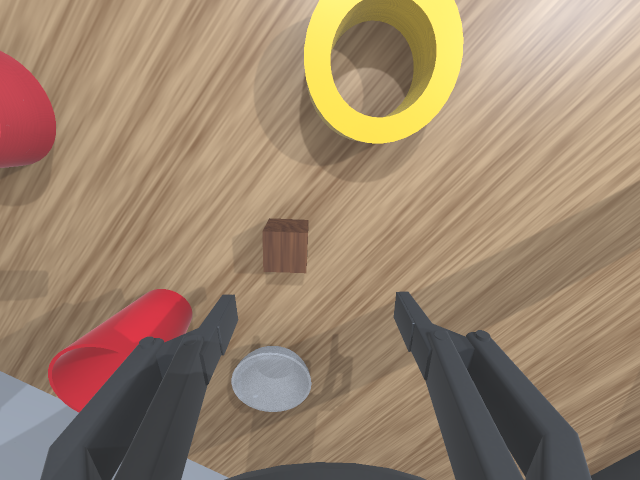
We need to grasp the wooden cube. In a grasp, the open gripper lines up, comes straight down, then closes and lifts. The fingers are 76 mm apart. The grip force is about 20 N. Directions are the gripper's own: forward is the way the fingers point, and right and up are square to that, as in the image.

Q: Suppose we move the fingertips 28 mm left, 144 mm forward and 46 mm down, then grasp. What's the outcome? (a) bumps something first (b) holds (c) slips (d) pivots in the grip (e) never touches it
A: b
